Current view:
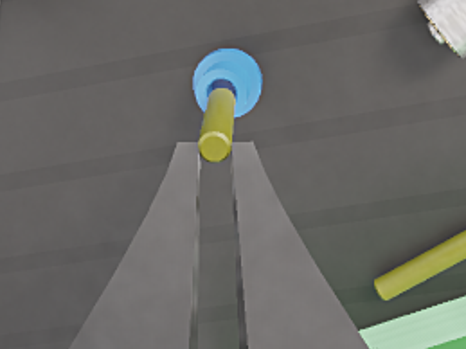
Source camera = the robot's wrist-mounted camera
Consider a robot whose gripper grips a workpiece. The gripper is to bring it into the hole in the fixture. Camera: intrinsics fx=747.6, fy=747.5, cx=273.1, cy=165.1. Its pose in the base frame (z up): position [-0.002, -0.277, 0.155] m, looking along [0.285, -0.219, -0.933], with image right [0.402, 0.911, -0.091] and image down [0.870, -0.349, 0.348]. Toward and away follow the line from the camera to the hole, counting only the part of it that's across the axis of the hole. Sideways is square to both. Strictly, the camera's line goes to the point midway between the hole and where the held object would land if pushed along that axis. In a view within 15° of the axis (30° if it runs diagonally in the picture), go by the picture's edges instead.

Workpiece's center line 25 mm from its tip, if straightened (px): (198, 140)
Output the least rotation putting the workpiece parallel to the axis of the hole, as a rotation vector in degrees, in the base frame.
[6, -3, 0]
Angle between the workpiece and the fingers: 7.1°
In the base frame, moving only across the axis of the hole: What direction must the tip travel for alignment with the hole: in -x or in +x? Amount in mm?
0 mm
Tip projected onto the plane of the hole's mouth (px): (224, 95)
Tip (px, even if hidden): (221, 100)
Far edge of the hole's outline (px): (213, 106)
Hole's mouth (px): (221, 94)
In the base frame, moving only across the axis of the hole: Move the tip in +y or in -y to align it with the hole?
-y
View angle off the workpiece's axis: 16.2°
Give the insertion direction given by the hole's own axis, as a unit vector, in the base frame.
[0.00, 0.00, -1.00]
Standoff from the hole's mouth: 4 mm
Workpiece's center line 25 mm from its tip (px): (215, 142)
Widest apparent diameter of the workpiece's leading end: 22 px
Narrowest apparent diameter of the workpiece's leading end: 21 px
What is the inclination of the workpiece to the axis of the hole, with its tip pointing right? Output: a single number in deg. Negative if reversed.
-5.8
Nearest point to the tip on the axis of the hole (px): (217, 99)
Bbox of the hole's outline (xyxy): [206, 79, 235, 108]
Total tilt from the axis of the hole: 6.5°
